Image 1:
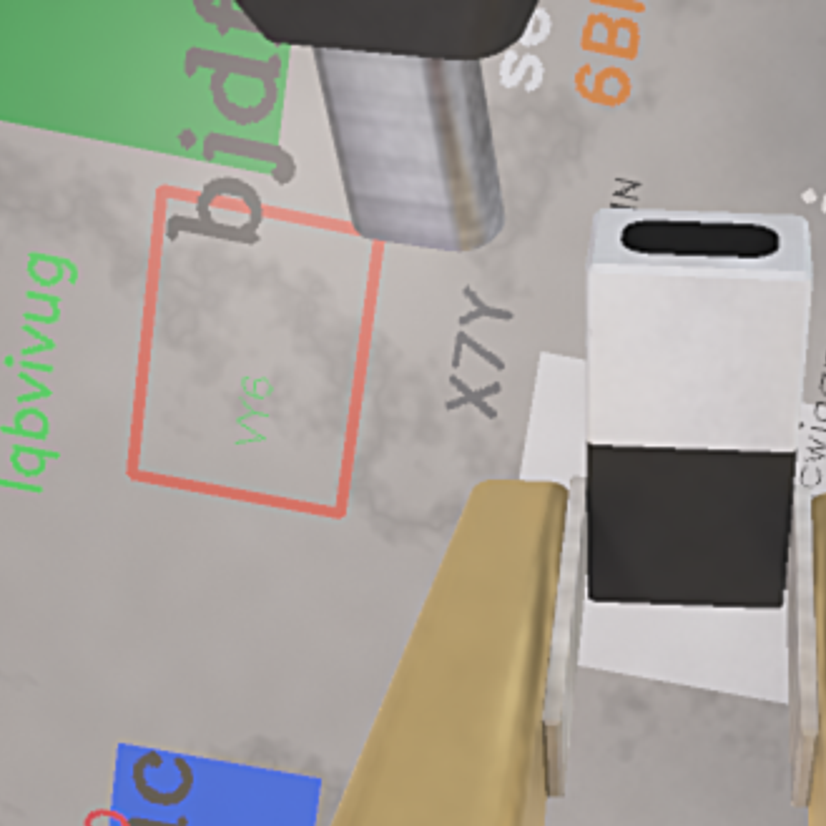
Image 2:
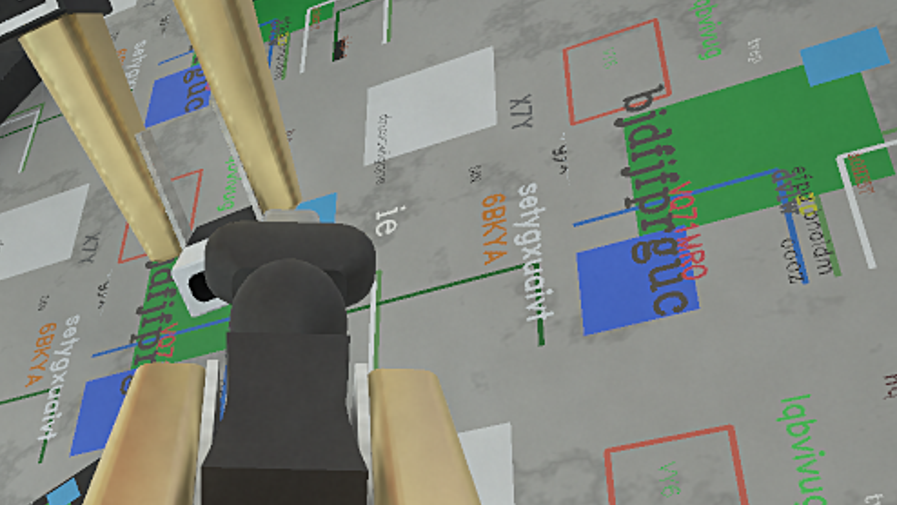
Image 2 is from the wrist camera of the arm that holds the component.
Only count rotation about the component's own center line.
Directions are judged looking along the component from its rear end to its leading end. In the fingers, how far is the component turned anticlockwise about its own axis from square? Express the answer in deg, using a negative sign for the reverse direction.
0
